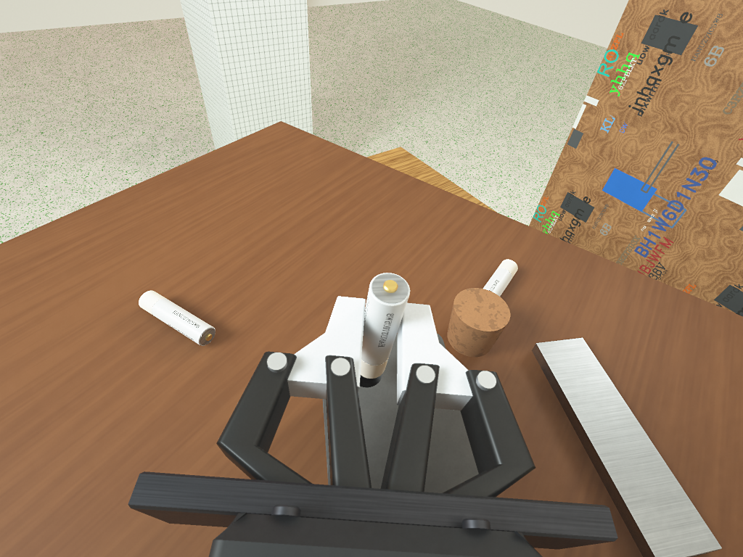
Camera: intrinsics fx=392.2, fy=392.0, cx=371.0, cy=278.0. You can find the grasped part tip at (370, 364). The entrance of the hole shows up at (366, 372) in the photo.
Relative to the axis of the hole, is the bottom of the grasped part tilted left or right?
left
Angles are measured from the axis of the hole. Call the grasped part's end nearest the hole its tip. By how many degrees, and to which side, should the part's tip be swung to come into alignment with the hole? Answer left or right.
4 degrees, right
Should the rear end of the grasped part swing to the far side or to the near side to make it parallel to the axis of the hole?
far side
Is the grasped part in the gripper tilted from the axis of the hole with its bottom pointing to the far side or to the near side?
far side
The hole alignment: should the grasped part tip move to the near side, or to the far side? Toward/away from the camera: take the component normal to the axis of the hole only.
far side
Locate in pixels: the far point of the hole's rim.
(367, 359)
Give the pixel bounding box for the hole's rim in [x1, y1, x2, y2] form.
[350, 359, 382, 387]
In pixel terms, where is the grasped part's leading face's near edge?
(368, 378)
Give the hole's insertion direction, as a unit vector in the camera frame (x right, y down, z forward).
[-0.06, 0.70, 0.71]
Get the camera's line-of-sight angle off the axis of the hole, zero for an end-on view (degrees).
31°
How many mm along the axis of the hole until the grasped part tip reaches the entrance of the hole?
8 mm
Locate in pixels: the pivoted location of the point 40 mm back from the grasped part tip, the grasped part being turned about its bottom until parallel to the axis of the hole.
(379, 284)
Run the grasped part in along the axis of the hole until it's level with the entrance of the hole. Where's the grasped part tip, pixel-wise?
(368, 377)
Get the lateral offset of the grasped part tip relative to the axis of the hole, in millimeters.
2 mm
